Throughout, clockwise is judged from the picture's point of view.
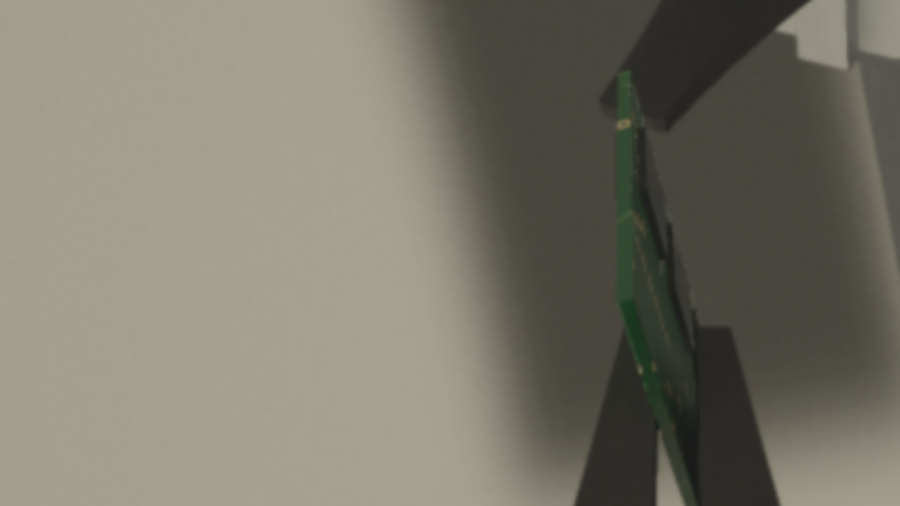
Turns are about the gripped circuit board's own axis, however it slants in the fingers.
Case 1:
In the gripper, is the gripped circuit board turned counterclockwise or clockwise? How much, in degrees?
13° counterclockwise
